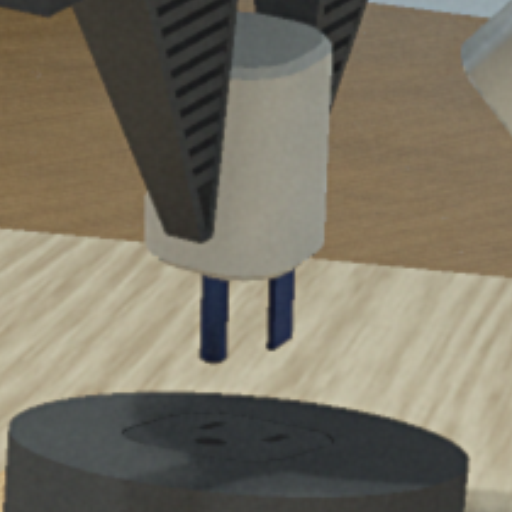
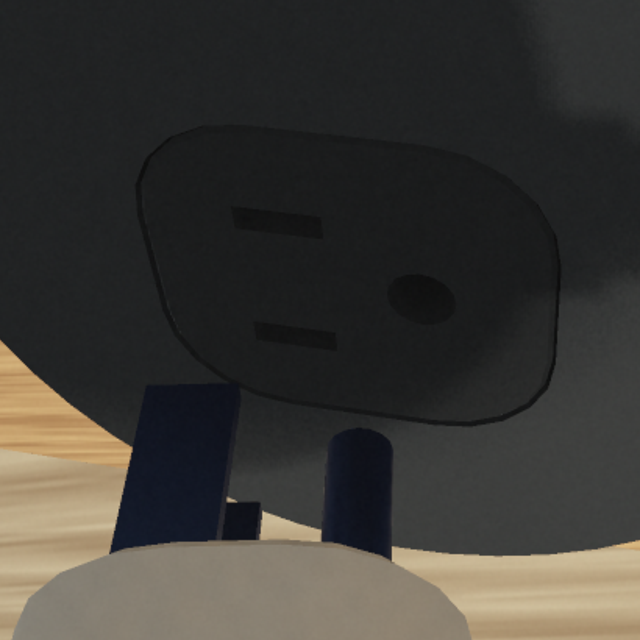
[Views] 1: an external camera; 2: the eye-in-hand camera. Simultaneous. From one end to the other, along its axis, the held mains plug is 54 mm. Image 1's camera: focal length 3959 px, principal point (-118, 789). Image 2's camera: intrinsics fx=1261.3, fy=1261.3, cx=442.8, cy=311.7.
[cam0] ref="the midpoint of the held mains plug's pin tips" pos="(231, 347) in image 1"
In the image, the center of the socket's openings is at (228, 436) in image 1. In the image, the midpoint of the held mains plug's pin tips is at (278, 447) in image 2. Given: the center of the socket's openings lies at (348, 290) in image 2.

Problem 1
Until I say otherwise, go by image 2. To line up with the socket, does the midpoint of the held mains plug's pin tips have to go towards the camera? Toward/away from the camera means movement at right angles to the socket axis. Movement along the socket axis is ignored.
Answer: yes

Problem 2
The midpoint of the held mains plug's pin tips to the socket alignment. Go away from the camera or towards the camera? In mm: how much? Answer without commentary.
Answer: 2 mm towards

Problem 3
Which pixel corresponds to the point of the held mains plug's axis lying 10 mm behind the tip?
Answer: (267, 560)

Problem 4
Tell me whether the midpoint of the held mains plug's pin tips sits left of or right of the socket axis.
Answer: left

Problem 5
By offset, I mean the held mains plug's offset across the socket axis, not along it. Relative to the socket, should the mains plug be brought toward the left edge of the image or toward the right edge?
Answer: It should be brought toward the right edge.

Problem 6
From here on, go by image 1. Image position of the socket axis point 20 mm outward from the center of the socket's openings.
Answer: (238, 320)

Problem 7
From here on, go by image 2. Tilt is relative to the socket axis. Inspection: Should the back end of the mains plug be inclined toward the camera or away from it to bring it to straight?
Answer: The back end should be inclined 8° away from the camera.

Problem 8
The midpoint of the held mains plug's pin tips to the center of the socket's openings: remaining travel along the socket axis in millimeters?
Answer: 15 mm

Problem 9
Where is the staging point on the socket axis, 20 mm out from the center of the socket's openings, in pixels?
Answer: (274, 494)

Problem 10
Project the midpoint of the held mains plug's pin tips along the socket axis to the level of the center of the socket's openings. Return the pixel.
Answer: (332, 302)

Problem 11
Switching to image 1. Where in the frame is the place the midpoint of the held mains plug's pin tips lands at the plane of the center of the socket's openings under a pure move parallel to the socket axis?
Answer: (224, 433)

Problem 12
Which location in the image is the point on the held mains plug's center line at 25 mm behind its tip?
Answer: (235, 209)

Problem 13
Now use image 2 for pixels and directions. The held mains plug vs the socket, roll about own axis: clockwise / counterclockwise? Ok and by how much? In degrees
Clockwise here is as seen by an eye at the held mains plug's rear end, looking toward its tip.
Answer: 0°

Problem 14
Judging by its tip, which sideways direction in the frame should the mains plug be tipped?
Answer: Right

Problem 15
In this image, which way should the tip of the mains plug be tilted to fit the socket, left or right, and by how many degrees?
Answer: Right, 11 degrees

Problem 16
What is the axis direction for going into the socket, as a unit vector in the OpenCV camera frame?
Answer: [0.20, -0.71, 0.67]
